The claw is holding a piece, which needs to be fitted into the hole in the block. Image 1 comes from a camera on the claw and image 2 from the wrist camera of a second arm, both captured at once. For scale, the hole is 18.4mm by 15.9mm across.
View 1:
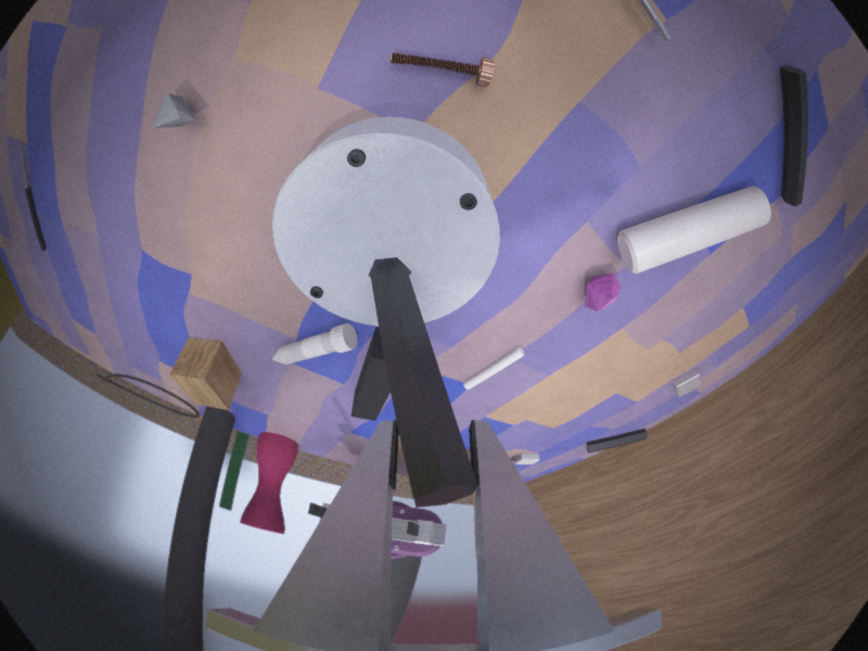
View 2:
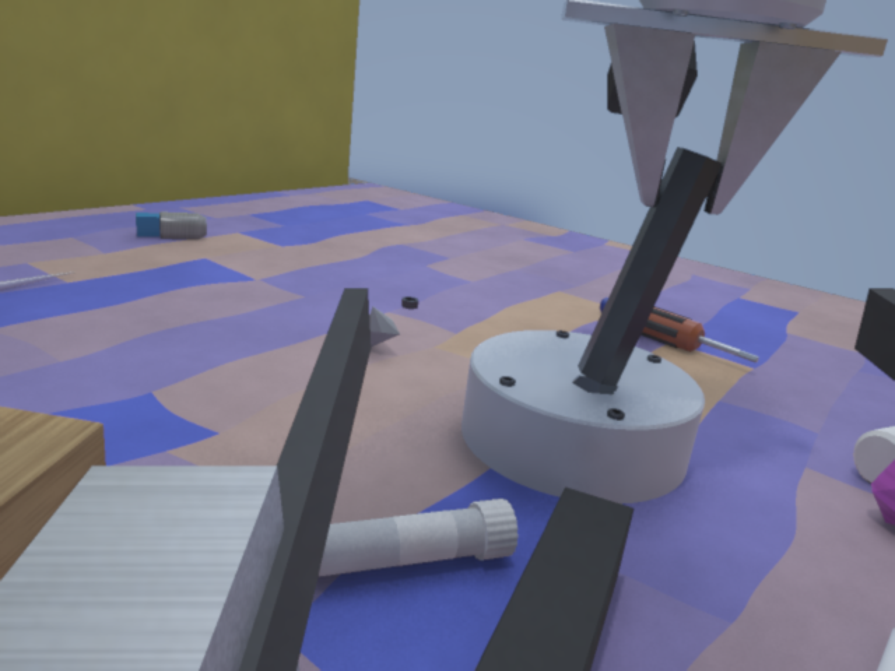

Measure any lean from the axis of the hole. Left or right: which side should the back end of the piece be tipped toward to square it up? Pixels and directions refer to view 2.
Left

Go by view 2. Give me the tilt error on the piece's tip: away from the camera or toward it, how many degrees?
Toward the camera, 6.8°

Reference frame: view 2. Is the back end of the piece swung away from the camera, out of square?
Yes

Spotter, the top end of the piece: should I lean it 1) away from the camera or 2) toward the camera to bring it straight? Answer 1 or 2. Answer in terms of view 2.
2

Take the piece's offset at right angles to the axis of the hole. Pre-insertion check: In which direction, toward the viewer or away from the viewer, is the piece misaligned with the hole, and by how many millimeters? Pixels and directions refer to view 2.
Away from the viewer, 1.1 mm

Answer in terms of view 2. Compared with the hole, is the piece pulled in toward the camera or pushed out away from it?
Pushed out

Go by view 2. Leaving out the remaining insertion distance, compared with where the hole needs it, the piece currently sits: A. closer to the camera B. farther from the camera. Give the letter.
B
